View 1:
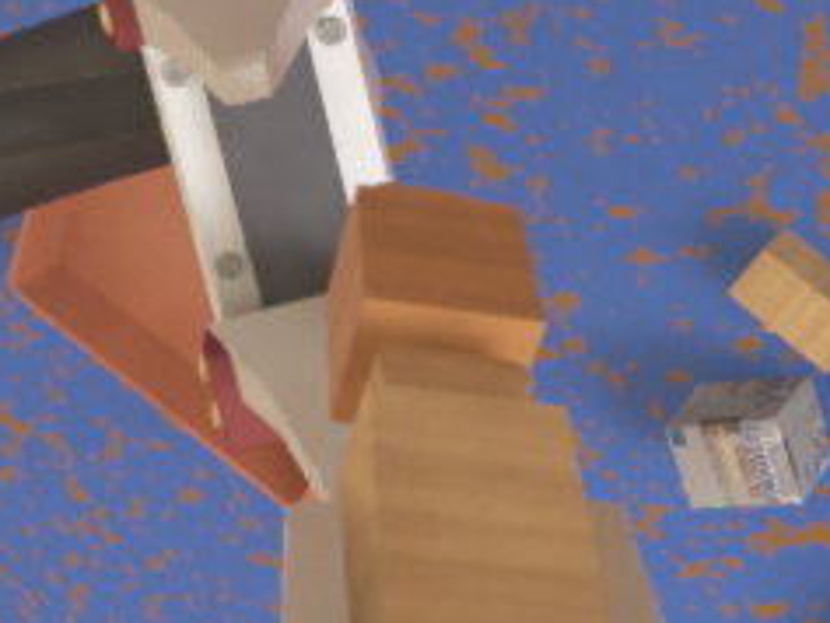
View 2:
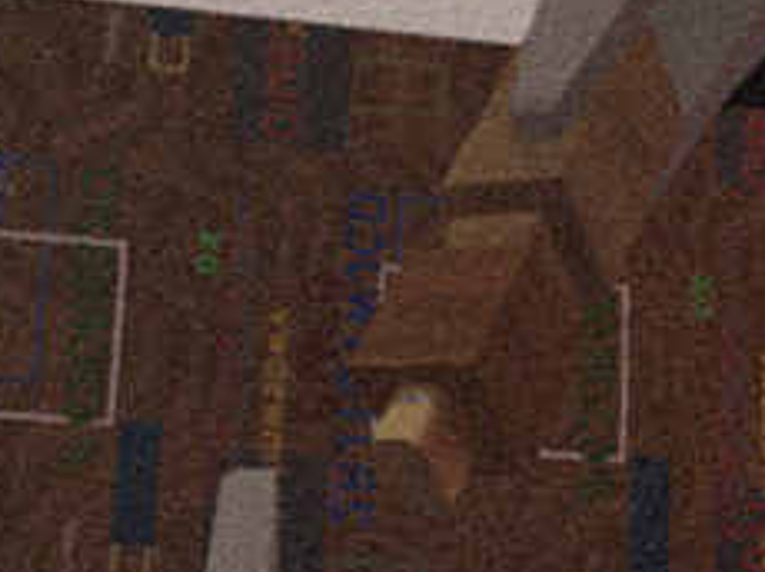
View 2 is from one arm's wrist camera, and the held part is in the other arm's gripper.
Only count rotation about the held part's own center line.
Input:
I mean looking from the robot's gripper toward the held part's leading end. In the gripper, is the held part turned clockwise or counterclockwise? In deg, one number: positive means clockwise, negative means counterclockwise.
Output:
10

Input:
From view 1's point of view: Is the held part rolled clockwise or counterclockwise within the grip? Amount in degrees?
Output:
10° clockwise

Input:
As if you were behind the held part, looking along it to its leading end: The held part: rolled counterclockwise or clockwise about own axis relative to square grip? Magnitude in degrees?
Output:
10° clockwise

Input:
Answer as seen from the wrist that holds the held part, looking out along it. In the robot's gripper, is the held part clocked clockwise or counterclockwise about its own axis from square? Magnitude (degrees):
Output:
10° clockwise
